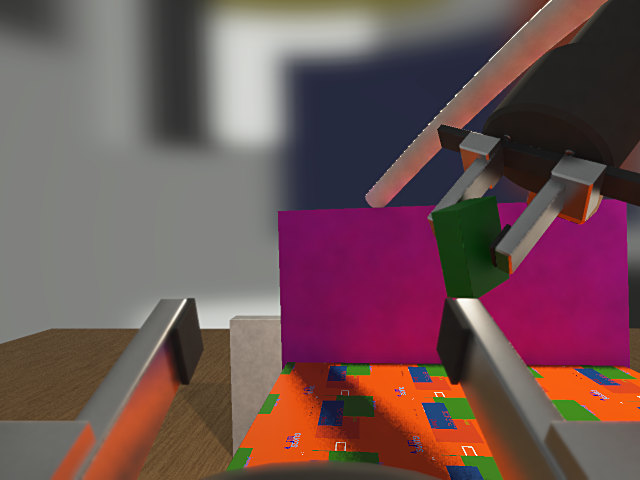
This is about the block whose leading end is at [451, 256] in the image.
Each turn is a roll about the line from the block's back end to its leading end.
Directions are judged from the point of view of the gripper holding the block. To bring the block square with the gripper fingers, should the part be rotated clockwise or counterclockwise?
Counterclockwise
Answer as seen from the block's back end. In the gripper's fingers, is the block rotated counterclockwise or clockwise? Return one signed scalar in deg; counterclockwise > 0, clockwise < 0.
-27
